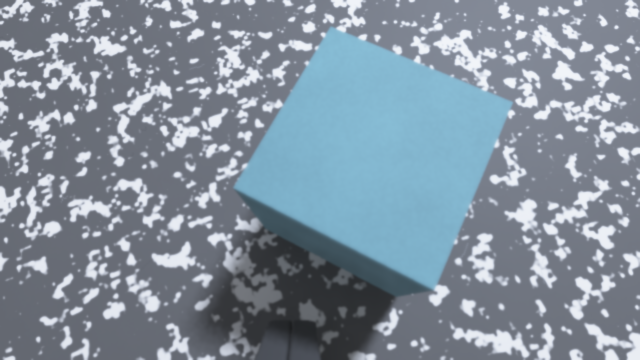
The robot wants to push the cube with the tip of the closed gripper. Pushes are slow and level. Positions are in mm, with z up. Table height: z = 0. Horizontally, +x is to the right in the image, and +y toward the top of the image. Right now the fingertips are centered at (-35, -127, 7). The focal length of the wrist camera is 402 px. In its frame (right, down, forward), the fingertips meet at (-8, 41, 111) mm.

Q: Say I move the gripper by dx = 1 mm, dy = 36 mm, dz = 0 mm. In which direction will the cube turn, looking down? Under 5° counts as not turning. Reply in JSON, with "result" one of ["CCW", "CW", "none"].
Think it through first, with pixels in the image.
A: The push goes from (292, 327) to (296, 201).
In the image, it goes mostly up.
The center of mass is at (367, 176). Projected to the push's height, it's at (362, 192).
The push's line passes left of the center of mass.
Pushing up, left of the center of mass, turns it clockwise.
Answer: {"result": "CW"}
